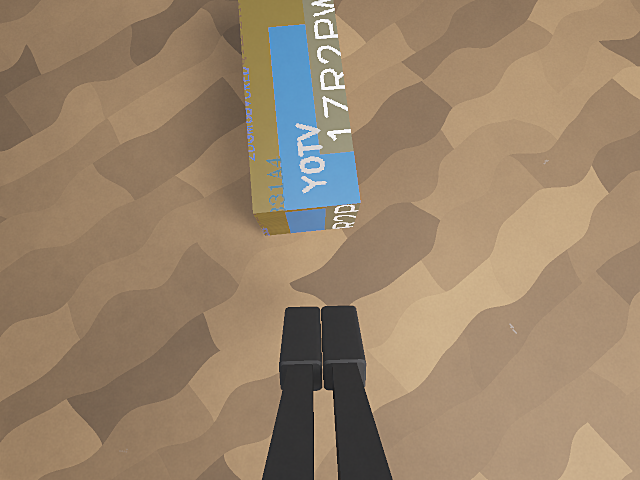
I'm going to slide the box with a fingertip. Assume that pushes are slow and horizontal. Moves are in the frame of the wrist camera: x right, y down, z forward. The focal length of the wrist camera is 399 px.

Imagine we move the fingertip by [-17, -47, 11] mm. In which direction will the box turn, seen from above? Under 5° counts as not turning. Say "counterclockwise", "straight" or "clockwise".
clockwise

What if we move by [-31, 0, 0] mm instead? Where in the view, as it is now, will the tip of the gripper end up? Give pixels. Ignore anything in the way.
[213, 318]
